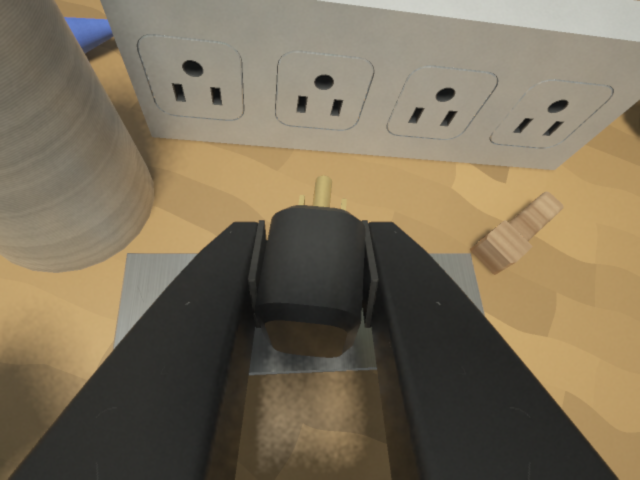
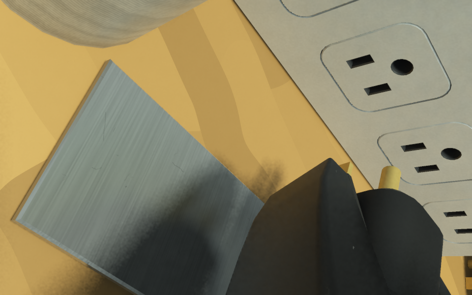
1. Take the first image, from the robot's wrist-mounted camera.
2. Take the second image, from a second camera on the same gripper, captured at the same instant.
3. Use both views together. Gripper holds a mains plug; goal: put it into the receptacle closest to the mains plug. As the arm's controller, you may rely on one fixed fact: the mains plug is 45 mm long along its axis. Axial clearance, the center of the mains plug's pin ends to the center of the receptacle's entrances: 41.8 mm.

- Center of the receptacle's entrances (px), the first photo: x=321, y=95
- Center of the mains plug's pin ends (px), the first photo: x=323, y=192
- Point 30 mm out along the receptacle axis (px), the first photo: x=322, y=166
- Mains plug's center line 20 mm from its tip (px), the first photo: x=316, y=251
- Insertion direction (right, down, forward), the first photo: [0.00, -0.91, 0.40]
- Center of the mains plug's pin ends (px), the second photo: x=371, y=176
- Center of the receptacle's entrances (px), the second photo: x=384, y=71
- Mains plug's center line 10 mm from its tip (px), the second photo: x=365, y=205
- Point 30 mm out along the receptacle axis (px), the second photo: x=366, y=145
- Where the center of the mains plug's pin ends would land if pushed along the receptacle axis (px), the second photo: x=395, y=68
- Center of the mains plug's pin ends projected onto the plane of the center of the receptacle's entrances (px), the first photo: x=322, y=87

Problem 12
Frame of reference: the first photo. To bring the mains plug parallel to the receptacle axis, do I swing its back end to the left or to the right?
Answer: Right

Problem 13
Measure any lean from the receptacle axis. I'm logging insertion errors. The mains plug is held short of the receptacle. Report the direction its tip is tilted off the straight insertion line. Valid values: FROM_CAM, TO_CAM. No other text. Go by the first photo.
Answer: FROM_CAM

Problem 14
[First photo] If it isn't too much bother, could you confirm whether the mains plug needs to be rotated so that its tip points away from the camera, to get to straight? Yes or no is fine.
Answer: No

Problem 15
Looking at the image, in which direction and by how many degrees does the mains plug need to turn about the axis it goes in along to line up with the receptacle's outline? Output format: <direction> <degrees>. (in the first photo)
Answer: clockwise 7

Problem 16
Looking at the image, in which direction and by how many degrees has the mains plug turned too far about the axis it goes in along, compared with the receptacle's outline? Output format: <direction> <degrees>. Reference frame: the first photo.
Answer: counterclockwise 7

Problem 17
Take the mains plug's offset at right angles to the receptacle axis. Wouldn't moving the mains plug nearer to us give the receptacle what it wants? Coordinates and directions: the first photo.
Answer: No

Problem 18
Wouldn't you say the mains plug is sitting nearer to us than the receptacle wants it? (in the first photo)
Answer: Yes
